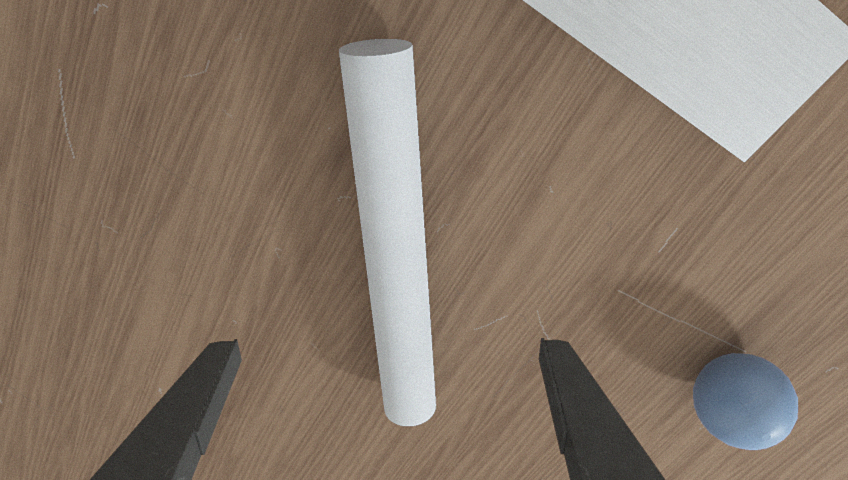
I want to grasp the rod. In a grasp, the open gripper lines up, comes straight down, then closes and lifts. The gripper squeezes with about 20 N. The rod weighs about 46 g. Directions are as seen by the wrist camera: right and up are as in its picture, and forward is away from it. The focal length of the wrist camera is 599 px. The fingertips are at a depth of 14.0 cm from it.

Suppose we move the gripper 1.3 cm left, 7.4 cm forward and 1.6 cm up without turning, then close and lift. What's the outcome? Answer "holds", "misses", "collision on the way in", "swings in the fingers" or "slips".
holds

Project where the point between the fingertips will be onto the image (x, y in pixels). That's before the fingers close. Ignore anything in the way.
(366, 266)
